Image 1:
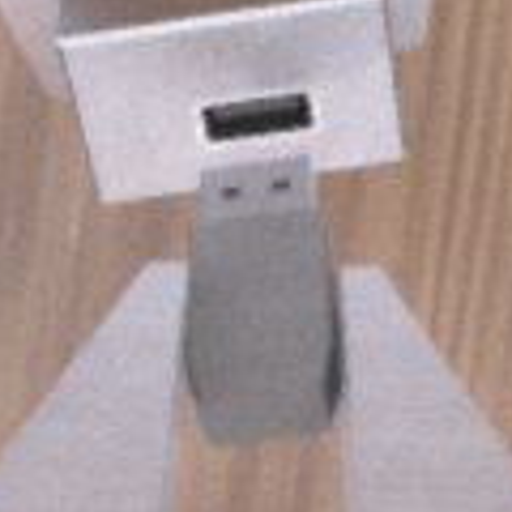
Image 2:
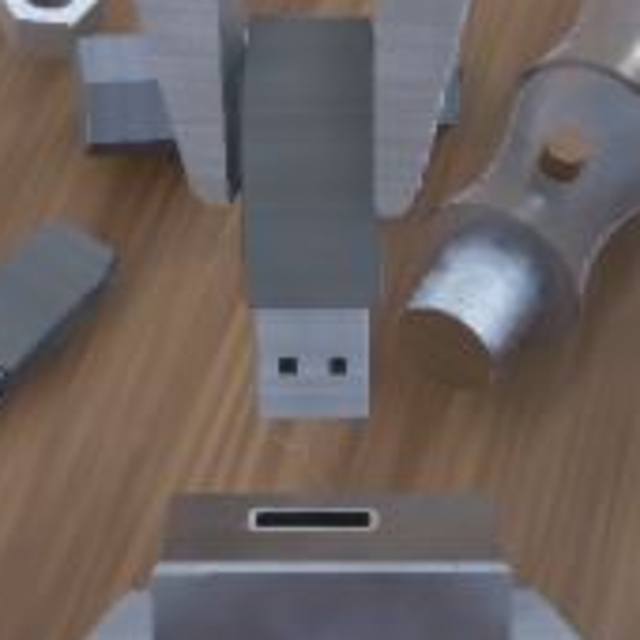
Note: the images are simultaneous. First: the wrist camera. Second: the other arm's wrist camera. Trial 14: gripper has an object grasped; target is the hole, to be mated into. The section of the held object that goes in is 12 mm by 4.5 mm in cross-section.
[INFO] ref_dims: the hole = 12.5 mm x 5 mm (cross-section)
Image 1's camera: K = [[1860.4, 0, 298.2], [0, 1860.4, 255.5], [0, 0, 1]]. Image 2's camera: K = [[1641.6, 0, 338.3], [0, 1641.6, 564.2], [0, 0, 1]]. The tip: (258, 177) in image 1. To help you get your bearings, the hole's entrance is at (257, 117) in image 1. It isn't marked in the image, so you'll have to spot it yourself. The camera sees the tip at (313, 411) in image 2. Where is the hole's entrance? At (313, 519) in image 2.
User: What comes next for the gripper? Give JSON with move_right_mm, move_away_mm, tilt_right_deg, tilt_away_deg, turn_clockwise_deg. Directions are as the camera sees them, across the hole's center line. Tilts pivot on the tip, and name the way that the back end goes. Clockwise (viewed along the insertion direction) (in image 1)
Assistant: {"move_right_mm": 0.1, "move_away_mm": -0.1, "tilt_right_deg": 0, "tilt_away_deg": 0, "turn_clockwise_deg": 0}
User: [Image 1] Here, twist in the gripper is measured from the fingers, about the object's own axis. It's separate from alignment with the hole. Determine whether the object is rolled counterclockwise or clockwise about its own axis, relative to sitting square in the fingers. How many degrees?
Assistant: counterclockwise, 10 degrees
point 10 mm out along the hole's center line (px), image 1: (258, 164)
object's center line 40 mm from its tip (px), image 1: (264, 416)
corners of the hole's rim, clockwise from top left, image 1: (199, 107), (308, 90), (314, 128), (207, 143)
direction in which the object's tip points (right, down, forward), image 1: [-0.03, -0.58, 0.81]
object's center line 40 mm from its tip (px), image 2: (310, 18)
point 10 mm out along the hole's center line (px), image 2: (312, 432)
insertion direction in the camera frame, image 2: [0.00, 0.92, 0.38]
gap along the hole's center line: 1.2 cm
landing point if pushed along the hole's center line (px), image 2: (314, 518)
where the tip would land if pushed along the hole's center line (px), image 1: (256, 118)
